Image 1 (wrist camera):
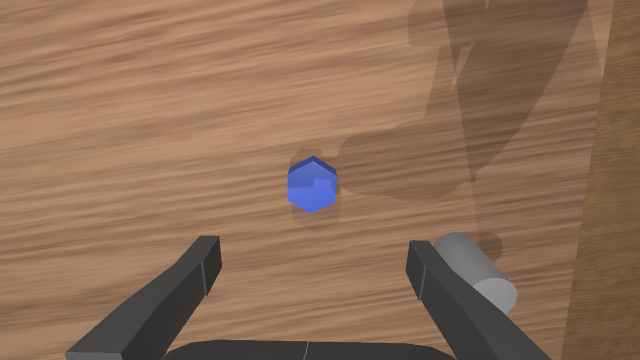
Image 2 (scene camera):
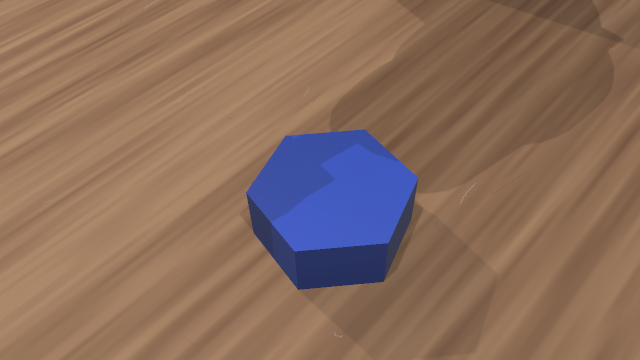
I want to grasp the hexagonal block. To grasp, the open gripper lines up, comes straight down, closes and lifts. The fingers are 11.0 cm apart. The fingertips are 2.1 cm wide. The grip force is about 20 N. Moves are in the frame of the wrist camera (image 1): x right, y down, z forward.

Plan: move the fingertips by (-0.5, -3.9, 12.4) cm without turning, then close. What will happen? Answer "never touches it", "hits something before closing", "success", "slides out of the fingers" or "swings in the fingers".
success

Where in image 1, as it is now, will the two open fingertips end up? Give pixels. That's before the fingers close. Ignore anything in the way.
(257, 182) and (365, 185)
